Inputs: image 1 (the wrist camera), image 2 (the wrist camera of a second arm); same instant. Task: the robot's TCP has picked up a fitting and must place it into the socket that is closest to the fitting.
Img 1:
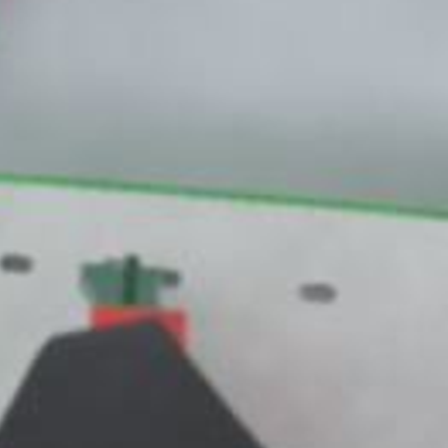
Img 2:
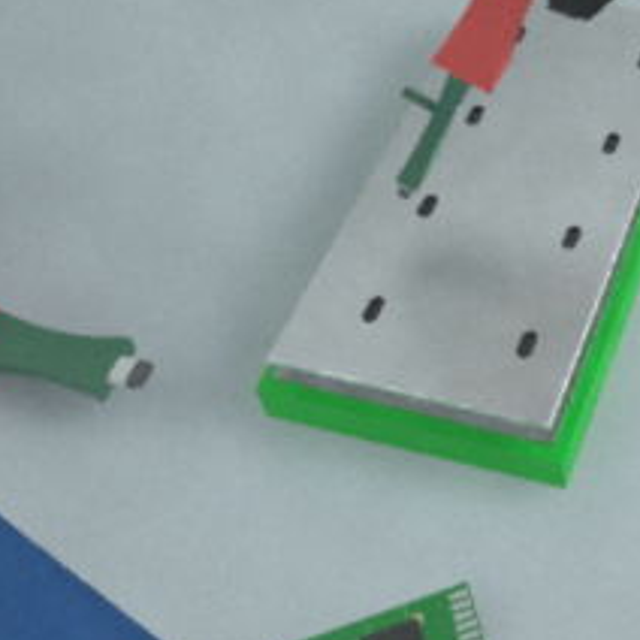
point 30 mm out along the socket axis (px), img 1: (138, 256)
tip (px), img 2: (406, 189)
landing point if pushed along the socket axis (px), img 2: (416, 228)
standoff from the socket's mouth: 13 mm
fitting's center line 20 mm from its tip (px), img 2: (441, 120)
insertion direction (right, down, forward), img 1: [0.22, 0.12, 0.97]
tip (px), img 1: (117, 266)
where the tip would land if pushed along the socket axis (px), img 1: (130, 275)
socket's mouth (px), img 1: (164, 278)

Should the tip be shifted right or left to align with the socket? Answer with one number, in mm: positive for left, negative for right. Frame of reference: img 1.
-6

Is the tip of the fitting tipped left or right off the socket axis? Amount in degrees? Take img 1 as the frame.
12° left

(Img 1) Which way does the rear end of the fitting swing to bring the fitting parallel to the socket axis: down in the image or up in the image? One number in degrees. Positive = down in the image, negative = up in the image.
-25

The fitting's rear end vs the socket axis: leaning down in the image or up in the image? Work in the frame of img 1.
down
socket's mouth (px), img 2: (427, 206)
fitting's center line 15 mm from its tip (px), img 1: (123, 298)

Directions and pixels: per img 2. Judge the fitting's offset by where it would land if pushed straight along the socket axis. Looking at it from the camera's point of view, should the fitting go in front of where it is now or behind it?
behind

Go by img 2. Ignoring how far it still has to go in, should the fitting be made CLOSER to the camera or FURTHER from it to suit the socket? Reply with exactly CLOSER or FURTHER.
FURTHER
